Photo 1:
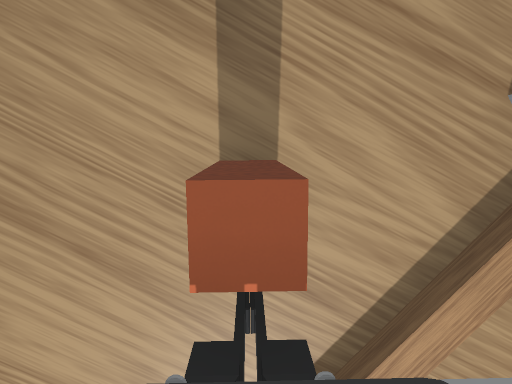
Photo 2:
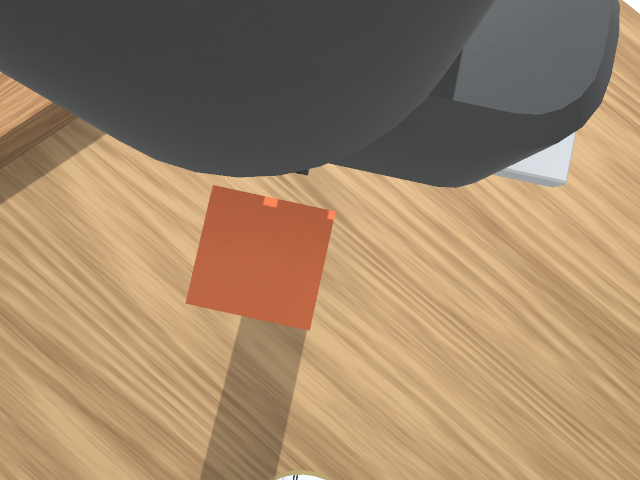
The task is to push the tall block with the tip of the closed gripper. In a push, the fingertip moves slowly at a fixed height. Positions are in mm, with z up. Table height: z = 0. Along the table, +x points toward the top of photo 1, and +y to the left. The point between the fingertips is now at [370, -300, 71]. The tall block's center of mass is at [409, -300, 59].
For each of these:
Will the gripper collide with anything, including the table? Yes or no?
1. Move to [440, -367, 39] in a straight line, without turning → Yes
